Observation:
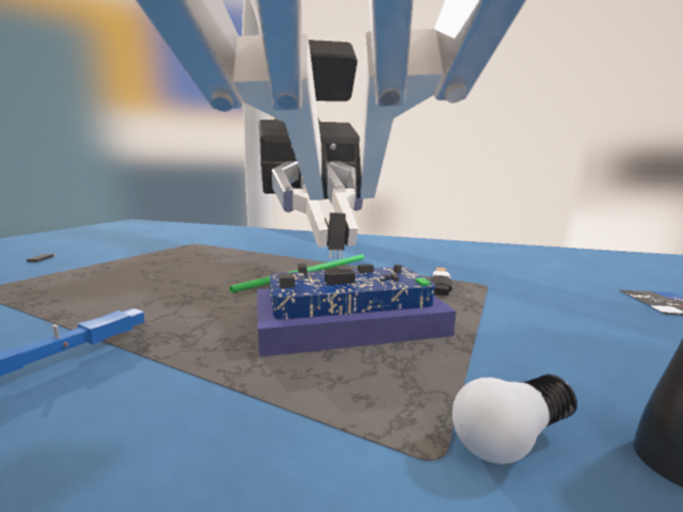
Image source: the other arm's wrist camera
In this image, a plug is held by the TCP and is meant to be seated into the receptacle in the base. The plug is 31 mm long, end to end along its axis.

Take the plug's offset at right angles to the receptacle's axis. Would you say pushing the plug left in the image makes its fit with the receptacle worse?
Yes

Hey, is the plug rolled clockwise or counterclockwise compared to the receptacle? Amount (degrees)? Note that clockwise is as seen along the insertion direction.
Unclear from this view: probably between 35° clockwise and 6° counterclockwise. A closer look or another angle would help.

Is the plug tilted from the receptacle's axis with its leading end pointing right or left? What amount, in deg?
2° left

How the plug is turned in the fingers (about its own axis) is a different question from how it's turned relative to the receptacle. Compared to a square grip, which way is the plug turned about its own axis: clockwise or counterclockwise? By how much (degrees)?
Hard to tell from this view: somewhere between 22° clockwise and 18° counterclockwise. I'd look again from closer, or from another side.

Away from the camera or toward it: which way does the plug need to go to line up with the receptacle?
toward

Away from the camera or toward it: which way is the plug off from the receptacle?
away

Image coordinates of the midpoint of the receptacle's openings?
[339, 271]

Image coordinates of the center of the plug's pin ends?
[335, 258]

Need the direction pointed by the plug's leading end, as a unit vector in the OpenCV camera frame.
[-0.05, 0.98, 0.20]

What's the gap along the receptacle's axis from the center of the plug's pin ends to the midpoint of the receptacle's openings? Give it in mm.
3.9 mm

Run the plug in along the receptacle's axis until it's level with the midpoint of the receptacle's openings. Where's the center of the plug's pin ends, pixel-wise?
[335, 264]
